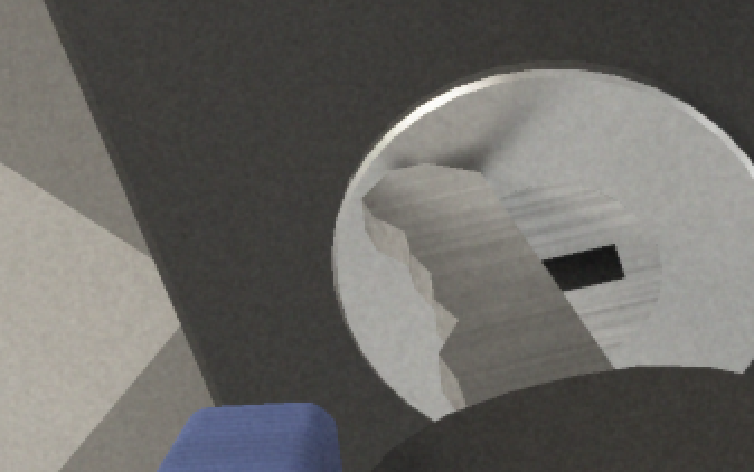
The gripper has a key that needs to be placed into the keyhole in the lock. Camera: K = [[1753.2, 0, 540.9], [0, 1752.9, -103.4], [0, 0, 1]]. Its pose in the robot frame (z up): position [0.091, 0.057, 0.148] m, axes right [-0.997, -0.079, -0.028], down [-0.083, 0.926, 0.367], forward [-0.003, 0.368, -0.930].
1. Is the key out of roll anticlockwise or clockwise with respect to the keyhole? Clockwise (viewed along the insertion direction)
Clockwise

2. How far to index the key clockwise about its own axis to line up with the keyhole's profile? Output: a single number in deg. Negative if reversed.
-12

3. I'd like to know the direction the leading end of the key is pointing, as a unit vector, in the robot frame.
[0.33, 0.11, -0.94]

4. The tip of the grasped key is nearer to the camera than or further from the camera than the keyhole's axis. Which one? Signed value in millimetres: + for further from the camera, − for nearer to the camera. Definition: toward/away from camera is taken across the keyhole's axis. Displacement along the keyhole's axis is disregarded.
-6.5

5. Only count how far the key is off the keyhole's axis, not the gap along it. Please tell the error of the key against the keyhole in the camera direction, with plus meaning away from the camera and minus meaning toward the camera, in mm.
-6.5 mm

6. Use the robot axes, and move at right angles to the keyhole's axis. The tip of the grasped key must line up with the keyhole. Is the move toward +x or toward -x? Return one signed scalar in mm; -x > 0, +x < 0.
+10.7

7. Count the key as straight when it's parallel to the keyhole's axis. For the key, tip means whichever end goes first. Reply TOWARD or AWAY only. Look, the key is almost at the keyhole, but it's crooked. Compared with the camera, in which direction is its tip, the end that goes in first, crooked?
AWAY

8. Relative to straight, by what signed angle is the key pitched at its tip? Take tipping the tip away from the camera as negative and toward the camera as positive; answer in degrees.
-7°

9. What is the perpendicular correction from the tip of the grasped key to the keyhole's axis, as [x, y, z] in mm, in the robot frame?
[-10.7, 6.8, 0.0]

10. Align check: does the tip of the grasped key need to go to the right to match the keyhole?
Yes

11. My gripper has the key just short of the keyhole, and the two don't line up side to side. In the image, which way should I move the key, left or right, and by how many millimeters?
Right, 10.8 mm
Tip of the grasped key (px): x=409, y=183
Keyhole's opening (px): x=557, y=274
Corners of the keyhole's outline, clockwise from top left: x=490, y=271, x=614, y=243, x=625, y=277, x=501, y=305
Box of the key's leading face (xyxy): [389, 163, 429, 203]
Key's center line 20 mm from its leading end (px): x=494, y=327
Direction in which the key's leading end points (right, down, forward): [-0.31, -0.27, 0.91]

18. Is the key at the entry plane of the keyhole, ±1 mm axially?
Yes
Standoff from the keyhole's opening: 0.7 mm
